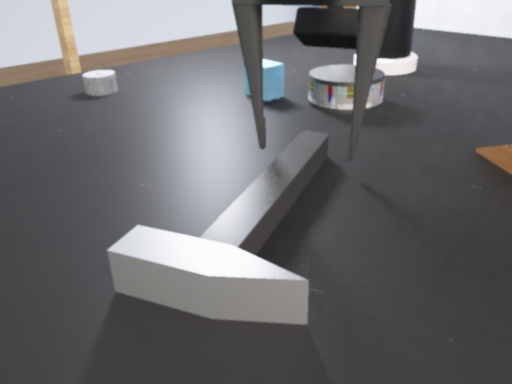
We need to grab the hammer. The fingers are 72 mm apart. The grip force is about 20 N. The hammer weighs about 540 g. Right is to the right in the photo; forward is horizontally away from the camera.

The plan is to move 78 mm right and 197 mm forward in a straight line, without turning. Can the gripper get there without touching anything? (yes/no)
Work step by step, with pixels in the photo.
Path of the gripper's tip: (305, 153) to (355, 88)
Height above the table: 11 mm to 11 mm
After 157 mm, a finger hits the can at (314, 77).
Answer: no
